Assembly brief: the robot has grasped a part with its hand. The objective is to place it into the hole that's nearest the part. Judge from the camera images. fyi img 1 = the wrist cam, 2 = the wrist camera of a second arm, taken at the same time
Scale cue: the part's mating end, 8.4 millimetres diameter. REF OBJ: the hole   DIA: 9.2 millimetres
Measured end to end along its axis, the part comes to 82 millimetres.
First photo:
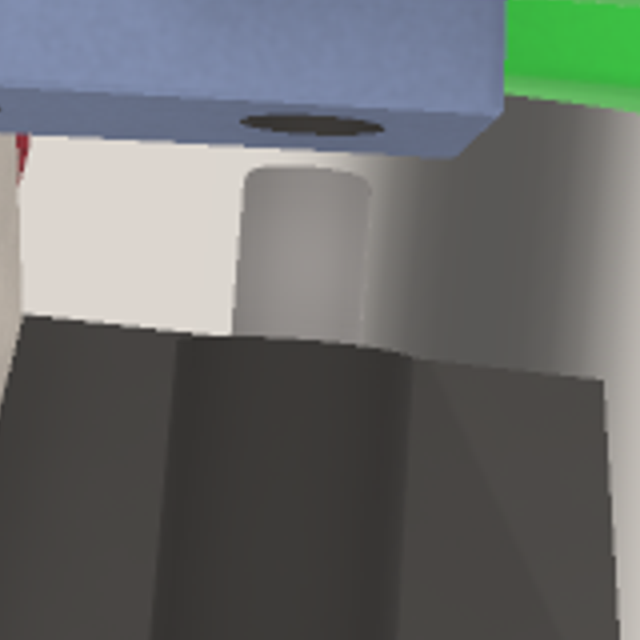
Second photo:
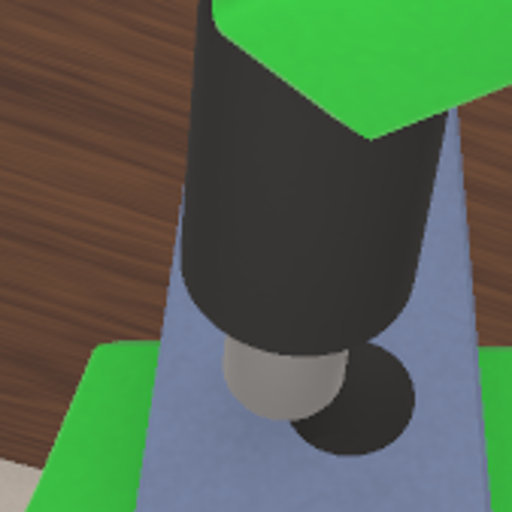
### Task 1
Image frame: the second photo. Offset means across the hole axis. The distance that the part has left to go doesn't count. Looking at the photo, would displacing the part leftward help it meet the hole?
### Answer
No
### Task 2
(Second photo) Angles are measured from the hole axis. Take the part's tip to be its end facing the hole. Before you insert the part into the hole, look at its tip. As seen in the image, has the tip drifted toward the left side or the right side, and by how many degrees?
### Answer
The left side, 5 degrees
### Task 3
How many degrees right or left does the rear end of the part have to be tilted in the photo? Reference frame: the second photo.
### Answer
5° left.
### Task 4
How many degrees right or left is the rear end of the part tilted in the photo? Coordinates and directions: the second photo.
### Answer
5° right.
